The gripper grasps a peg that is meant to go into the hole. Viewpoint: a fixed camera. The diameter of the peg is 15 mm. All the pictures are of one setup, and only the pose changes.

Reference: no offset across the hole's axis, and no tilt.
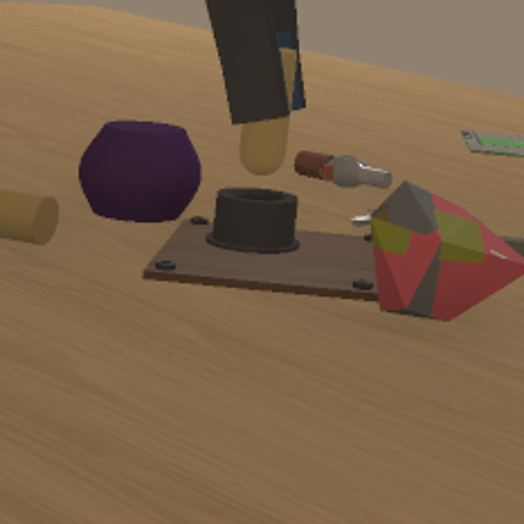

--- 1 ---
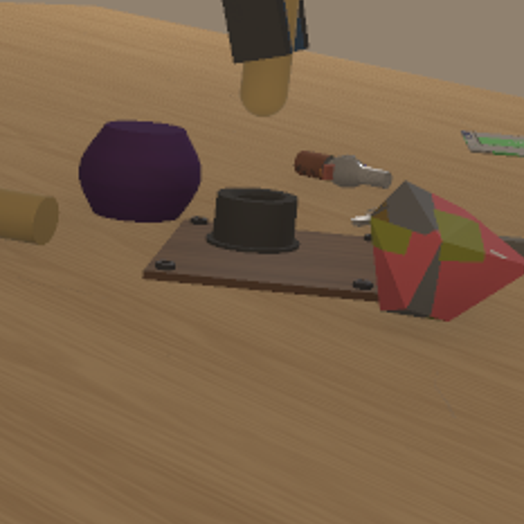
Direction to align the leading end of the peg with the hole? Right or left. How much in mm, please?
right, 1.6 mm
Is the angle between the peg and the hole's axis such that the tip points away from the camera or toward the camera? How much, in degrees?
toward, 1°
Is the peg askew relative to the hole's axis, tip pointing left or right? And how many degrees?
left, 1°
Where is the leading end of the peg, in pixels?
[261, 116]
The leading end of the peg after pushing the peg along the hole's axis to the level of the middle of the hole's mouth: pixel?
[251, 202]
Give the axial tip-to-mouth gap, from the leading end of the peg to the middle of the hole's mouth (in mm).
27.0 mm

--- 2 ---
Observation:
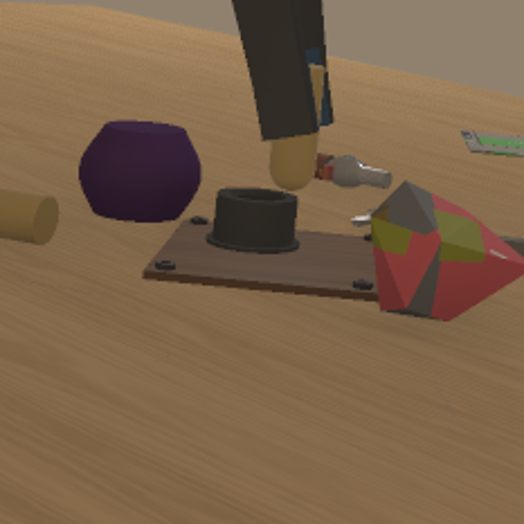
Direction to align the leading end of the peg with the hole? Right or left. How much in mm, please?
left, 10.1 mm
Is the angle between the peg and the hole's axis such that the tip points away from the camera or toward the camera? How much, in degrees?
away, 1°
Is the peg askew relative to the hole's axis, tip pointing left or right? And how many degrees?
right, 1°
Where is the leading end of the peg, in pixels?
[290, 190]
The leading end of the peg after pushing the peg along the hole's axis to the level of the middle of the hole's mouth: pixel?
[289, 194]
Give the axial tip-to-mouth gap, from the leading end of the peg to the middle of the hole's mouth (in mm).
1.5 mm

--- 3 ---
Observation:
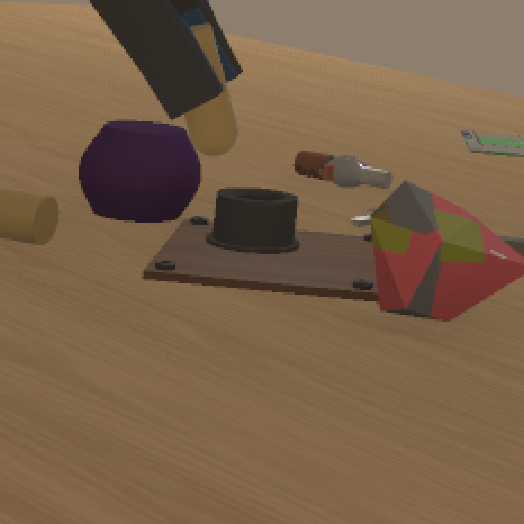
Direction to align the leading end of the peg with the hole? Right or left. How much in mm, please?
right, 13.2 mm
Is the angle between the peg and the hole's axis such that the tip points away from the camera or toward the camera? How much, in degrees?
away, 4°
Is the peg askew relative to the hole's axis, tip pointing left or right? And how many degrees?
right, 20°
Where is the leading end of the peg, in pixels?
[219, 154]
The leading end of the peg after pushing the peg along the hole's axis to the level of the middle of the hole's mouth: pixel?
[215, 196]
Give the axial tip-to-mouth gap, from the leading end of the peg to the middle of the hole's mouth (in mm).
13.4 mm

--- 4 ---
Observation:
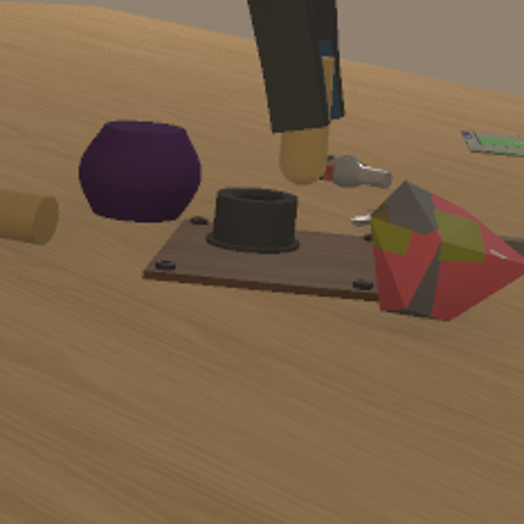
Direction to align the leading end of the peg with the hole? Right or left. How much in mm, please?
left, 13.3 mm
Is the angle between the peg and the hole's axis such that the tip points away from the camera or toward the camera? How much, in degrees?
0°
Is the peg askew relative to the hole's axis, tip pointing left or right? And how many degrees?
right, 2°
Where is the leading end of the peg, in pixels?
[301, 184]
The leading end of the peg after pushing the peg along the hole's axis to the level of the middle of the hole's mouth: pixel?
[299, 203]
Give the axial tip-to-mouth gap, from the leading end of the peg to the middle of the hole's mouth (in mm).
5.9 mm
